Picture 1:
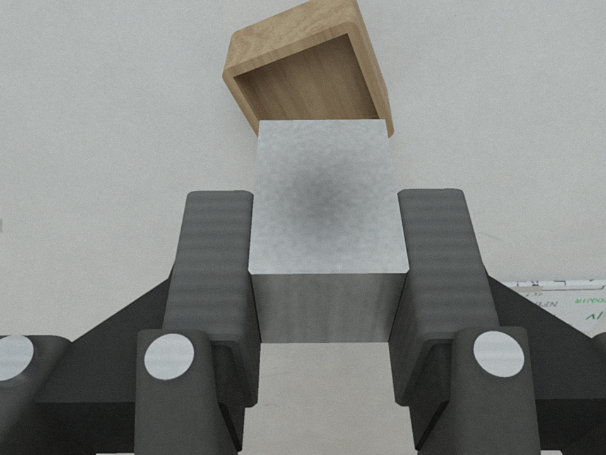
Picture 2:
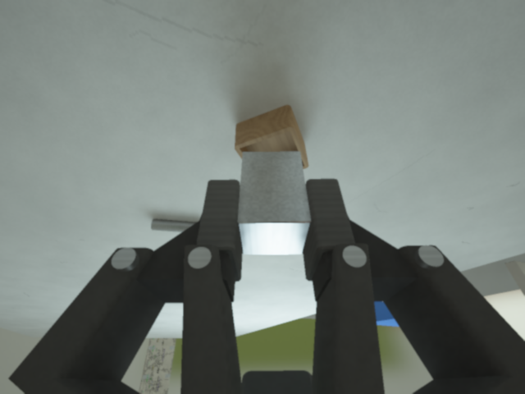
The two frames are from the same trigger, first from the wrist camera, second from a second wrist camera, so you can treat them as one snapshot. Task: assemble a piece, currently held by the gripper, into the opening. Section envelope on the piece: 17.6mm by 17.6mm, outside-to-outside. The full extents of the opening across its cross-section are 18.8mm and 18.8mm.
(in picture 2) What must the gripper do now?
Tilt the piece's tail end 4 degrees to the far side, pivoting on its leading end. Twist it 22 degrees counterclockwise, as seen from its tail end. Shift the piece 1.2 mm right and 3.9 mm to the far side. Then guide it straight in.
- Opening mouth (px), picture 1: (311,105)
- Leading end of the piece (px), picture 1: (321,163)
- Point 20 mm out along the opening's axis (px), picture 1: (310,190)
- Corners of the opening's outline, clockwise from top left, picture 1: (232,77), (347,32), (384,131), (283,163)
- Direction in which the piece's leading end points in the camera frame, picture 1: [0.00, -0.78, 0.62]
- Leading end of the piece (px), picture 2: (270,171)
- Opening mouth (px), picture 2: (273,157)
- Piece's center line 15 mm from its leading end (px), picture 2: (272,207)
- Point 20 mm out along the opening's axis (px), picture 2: (276,202)
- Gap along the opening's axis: 10.0 mm
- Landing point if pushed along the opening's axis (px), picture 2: (269,150)
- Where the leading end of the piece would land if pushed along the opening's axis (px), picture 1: (320,125)
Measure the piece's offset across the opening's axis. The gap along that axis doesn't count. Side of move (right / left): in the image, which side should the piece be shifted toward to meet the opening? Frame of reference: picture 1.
Left
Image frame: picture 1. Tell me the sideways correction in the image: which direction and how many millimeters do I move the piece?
Left, 1.5 mm
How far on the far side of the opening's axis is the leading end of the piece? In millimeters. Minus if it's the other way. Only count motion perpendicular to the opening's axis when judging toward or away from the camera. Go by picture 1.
+3.8
